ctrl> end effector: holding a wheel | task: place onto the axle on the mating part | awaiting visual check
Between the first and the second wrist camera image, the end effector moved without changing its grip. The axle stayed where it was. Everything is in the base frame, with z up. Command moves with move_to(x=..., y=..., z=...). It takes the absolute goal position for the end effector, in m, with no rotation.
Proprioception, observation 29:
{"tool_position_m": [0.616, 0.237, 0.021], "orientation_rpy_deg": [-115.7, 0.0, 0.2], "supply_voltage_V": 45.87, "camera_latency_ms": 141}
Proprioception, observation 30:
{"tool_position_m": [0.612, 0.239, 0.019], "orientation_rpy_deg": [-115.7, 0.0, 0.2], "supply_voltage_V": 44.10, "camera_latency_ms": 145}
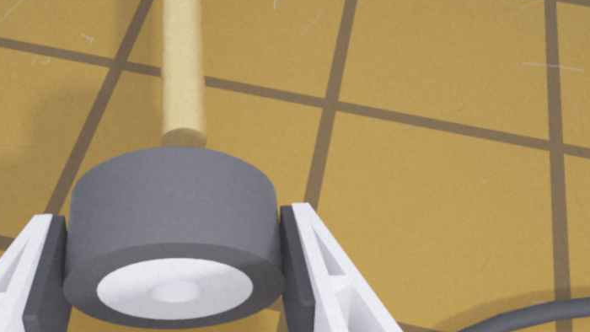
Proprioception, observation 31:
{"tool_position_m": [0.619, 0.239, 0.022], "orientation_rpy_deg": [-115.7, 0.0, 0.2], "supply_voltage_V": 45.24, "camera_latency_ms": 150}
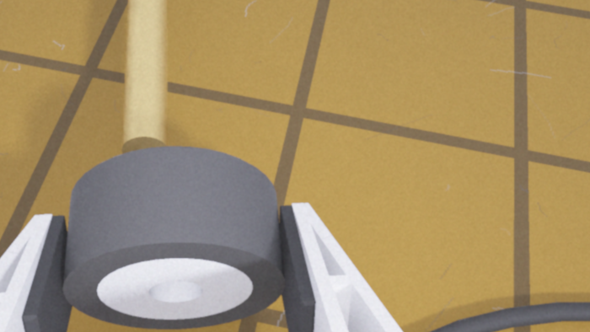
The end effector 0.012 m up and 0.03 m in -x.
move_to(x=0.589, y=0.239, z=0.034)
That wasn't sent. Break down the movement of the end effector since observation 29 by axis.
[0.003, 0.002, 0.001]
